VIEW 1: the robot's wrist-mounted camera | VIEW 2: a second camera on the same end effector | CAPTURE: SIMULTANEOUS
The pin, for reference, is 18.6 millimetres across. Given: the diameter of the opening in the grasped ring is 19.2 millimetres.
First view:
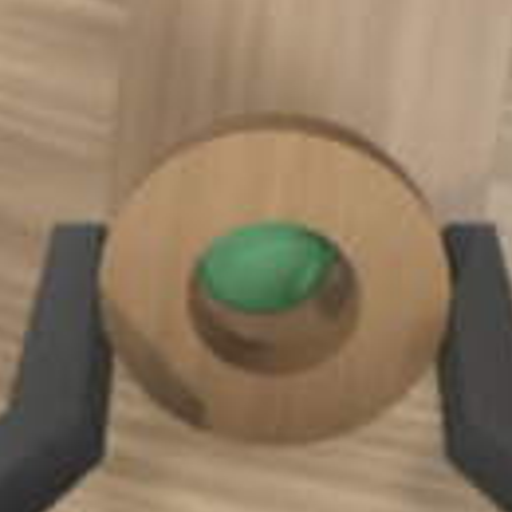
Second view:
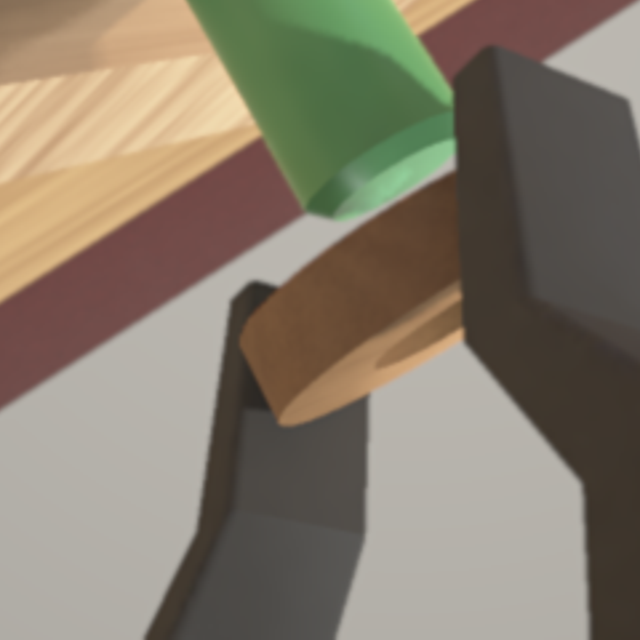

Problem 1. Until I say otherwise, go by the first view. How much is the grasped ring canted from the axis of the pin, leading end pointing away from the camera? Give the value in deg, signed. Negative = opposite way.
-3

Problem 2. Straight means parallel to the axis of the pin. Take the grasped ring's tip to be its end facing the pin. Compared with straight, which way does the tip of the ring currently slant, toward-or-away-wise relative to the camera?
Toward the camera

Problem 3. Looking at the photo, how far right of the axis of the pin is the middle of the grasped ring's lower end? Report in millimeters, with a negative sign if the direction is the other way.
1.8

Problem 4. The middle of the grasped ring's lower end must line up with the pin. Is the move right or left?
Left

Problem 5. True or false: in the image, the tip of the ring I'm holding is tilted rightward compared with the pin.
True

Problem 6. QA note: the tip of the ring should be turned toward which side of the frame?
Left

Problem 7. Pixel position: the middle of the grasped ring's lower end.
[275, 271]

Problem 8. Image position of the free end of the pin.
[261, 254]

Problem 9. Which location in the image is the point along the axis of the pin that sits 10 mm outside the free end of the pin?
[259, 284]

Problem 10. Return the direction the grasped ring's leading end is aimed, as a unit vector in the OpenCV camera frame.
[0.04, -0.21, 0.98]

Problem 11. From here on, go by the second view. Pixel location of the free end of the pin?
[397, 181]

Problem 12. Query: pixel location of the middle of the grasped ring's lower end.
[418, 241]

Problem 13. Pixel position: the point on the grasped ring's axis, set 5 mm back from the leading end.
[444, 285]

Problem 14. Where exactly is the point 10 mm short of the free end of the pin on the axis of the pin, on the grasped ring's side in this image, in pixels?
[451, 269]

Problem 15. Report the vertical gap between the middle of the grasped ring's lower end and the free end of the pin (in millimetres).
5.9 mm

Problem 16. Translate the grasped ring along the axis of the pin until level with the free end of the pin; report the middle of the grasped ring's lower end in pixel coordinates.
[387, 189]

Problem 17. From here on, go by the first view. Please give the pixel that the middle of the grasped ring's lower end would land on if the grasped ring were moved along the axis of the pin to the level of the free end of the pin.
[275, 254]
